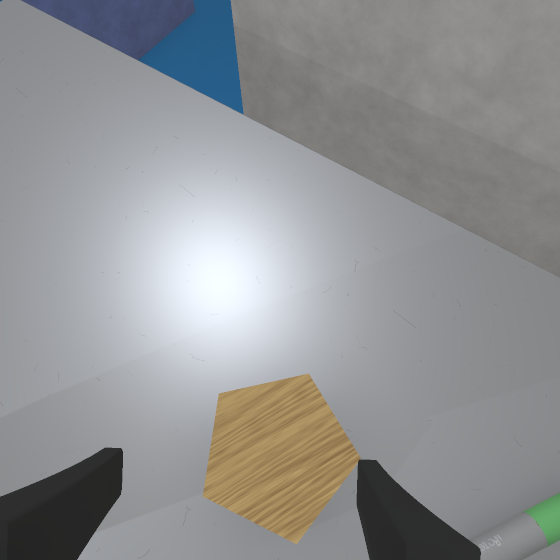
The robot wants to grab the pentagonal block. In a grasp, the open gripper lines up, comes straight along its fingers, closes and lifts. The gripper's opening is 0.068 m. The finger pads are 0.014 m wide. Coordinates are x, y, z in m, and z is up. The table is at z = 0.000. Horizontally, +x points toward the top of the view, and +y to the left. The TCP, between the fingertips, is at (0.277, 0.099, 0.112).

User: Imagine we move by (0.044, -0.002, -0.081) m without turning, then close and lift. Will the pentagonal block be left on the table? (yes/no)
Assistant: yes

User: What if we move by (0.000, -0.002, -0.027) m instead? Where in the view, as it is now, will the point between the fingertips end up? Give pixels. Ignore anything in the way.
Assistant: (251, 477)
